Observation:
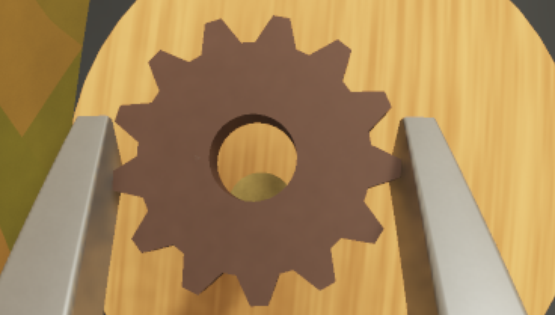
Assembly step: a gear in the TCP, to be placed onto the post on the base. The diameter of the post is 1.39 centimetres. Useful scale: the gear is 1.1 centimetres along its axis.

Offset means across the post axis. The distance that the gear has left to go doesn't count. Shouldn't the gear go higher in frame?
No
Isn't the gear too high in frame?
Yes
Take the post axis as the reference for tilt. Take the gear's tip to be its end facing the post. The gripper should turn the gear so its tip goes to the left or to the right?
So the tip goes to the left.
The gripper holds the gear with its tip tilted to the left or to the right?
The tip is tilted to the right.
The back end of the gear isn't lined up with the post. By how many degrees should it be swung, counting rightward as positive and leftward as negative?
+4°
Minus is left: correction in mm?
1 mm
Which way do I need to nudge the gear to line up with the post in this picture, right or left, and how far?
Right, 1 mm
